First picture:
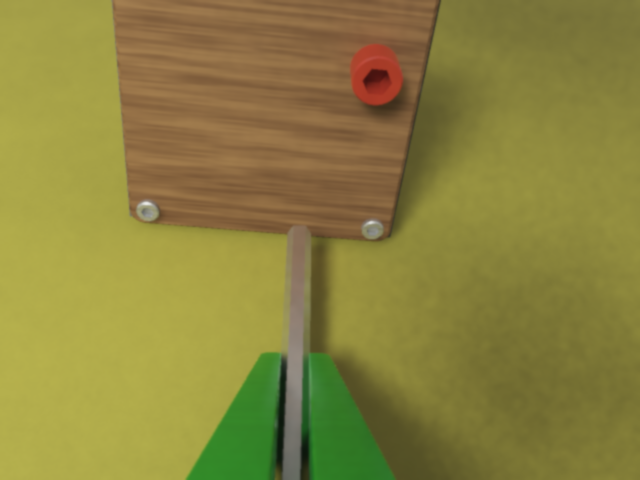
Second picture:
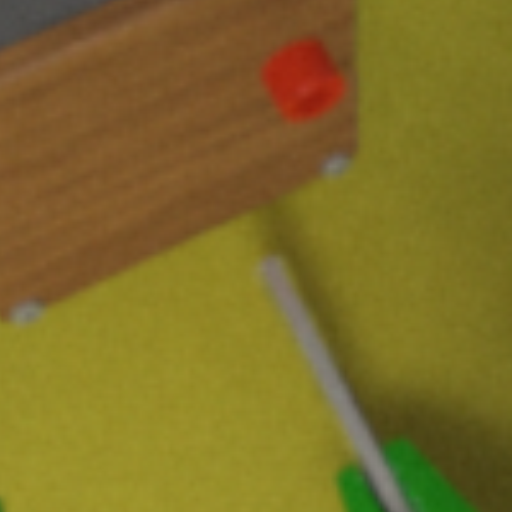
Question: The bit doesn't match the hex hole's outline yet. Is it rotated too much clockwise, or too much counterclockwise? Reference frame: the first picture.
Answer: It's rotated too much counterclockwise.
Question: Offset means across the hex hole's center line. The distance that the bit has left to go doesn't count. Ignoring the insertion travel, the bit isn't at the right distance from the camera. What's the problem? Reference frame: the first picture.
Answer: It's too far from the camera.
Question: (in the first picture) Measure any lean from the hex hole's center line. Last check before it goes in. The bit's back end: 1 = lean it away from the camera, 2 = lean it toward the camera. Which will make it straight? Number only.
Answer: 2
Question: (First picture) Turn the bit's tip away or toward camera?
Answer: away
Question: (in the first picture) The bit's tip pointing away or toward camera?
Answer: toward
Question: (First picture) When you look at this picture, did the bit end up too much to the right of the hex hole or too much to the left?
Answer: left
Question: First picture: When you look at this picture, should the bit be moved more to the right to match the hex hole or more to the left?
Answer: right
